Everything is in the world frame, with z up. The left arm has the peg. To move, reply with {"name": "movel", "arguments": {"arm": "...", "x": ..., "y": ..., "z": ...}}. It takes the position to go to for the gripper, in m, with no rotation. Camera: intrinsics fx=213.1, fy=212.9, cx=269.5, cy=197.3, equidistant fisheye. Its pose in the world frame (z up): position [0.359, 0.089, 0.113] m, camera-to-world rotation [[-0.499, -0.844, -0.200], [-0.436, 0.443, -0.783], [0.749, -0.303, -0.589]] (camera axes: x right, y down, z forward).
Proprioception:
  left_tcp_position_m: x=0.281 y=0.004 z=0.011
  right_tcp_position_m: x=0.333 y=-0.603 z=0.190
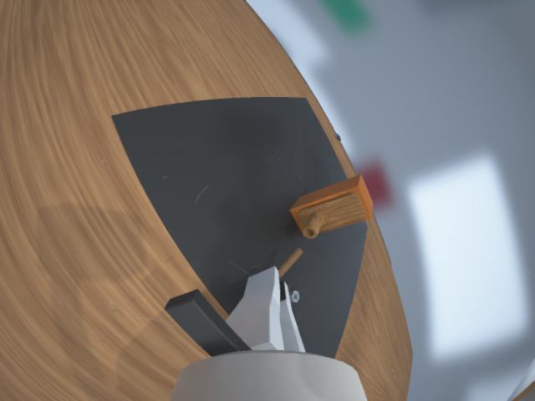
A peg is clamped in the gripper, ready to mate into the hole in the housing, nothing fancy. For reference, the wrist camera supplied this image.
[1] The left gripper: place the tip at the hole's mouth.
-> {"name": "movel", "arguments": {"arm": "left", "x": 0.280, "y": -0.020, "z": 0.010}}
